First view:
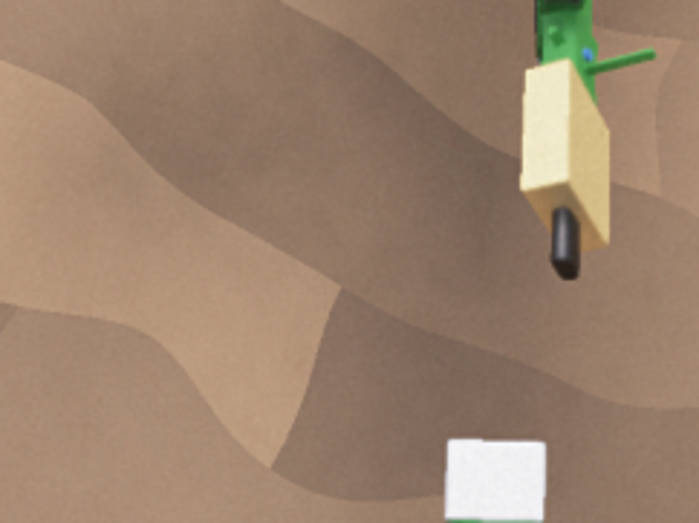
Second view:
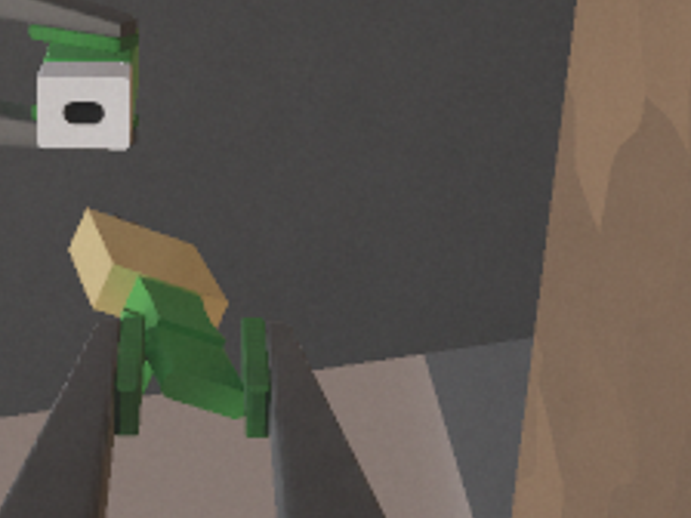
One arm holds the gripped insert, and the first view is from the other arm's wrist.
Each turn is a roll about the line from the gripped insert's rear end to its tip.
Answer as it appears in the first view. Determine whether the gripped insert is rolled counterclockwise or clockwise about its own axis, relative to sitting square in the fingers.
Counterclockwise

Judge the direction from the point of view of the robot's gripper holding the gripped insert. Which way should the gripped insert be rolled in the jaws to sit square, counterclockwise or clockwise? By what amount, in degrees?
24 deg counterclockwise

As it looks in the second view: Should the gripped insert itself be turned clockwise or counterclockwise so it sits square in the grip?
Counterclockwise

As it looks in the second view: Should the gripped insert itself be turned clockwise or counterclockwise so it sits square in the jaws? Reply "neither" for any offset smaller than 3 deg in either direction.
Counterclockwise

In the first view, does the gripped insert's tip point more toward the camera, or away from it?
Toward
